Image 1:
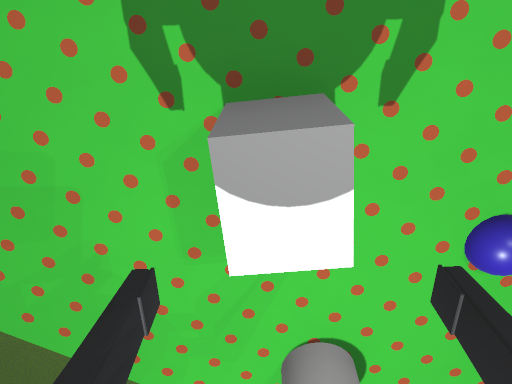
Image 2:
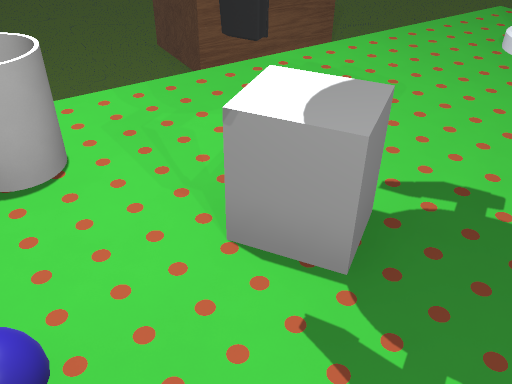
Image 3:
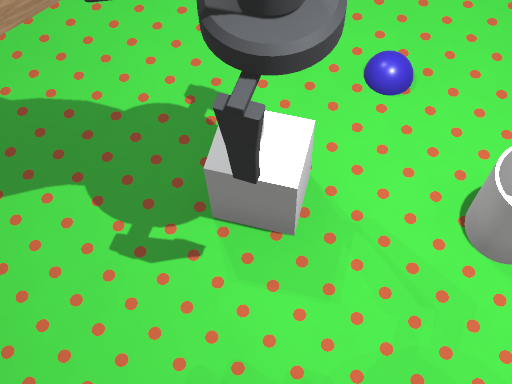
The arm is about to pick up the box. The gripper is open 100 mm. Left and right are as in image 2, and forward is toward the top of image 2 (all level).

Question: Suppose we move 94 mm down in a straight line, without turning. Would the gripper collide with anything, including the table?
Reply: No
